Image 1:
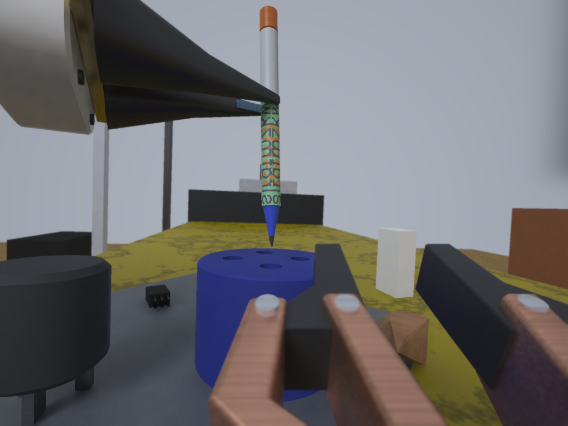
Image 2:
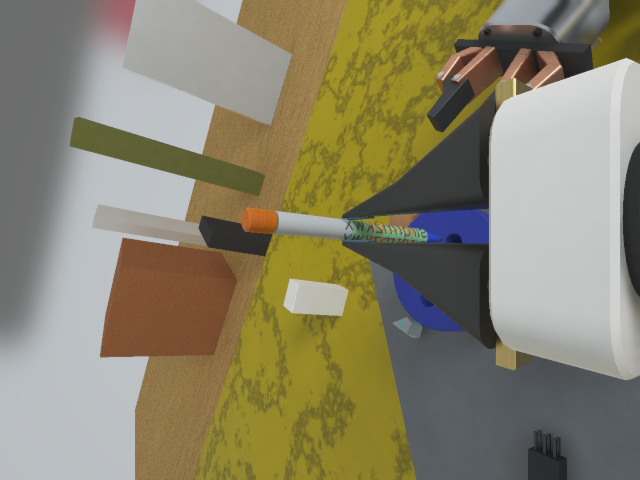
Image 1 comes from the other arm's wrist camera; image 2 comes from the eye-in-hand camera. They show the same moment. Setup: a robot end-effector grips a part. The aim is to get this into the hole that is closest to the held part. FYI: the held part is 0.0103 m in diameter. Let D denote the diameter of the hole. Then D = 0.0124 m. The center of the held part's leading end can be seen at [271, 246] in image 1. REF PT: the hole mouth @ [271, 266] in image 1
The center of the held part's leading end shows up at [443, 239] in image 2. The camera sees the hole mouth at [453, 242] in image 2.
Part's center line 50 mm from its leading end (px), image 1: [270, 154]
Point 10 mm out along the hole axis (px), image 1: [271, 247]
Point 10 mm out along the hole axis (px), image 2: [443, 239]
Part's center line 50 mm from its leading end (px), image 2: [387, 234]
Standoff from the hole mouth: 10.8 mm
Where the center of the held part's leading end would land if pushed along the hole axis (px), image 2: [453, 242]
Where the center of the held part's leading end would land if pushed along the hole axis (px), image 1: [270, 266]
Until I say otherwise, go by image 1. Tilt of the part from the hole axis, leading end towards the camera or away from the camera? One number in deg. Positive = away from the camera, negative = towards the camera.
-5.5
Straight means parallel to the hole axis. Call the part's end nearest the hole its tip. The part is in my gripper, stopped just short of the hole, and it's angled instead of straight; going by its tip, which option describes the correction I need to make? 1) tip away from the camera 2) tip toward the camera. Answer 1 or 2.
1
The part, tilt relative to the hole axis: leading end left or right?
Right
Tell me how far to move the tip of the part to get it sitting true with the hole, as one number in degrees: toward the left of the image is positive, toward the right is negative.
2.9°
